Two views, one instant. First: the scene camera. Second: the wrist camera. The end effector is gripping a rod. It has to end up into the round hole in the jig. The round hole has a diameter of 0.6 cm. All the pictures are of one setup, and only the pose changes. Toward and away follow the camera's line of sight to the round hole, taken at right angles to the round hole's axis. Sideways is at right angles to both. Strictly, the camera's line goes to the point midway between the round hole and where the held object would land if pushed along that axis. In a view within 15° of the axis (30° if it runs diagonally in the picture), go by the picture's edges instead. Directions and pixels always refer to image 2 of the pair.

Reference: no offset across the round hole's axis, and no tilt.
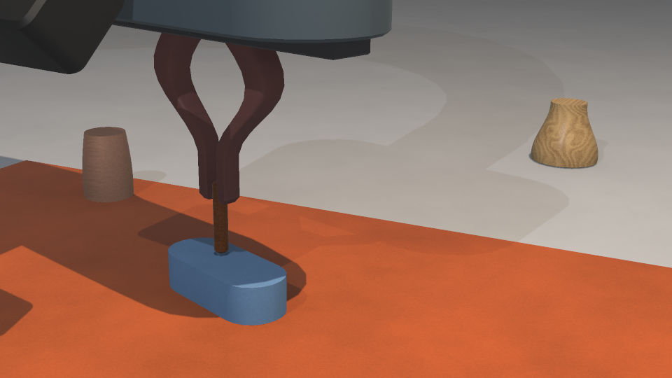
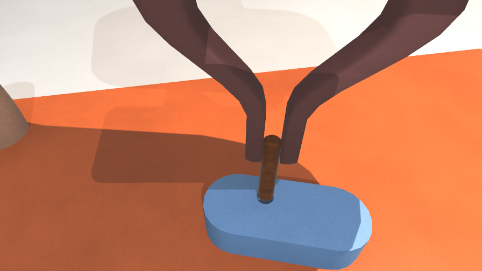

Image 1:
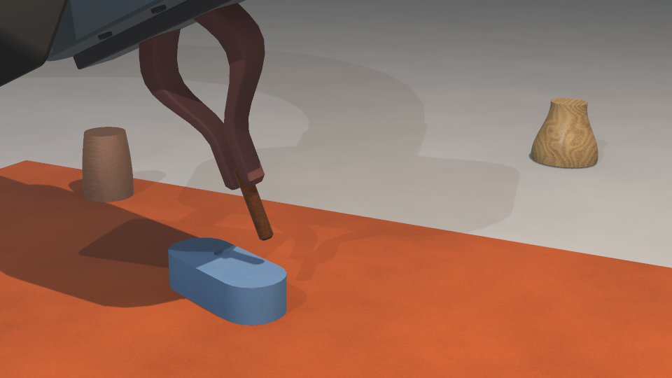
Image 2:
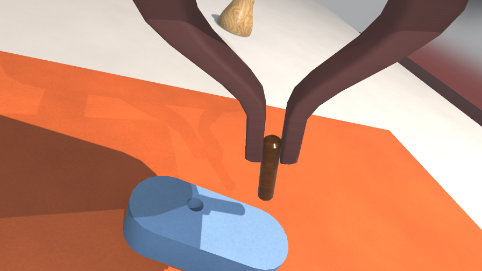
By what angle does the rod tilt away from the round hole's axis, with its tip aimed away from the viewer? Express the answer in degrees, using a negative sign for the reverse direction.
14.1
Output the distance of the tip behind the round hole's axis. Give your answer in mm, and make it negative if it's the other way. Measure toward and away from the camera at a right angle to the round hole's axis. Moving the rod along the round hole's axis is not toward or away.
10
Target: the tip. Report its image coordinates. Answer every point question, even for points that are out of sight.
(265, 195)

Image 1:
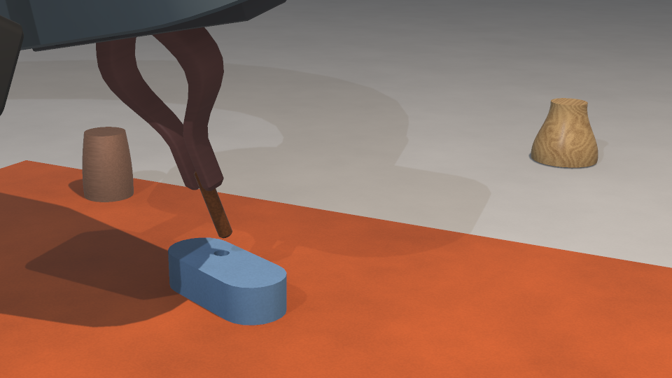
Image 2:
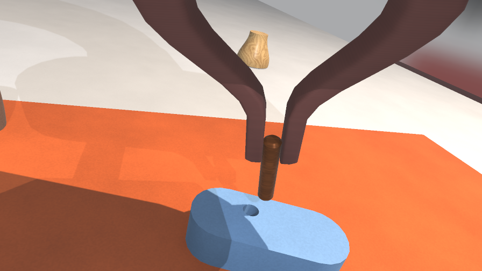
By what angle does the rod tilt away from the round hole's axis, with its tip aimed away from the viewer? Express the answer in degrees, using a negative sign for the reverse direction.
17.5
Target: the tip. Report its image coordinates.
(265, 195)

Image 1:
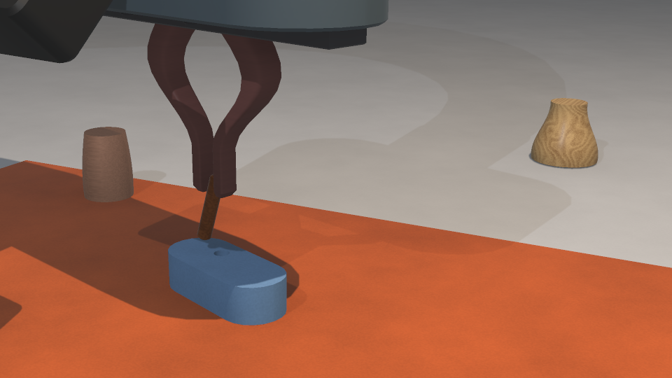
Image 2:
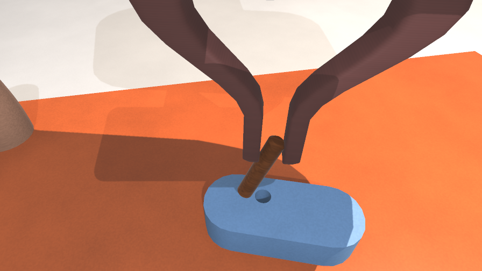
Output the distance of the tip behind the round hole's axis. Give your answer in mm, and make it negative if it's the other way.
-3
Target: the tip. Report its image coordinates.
(244, 192)
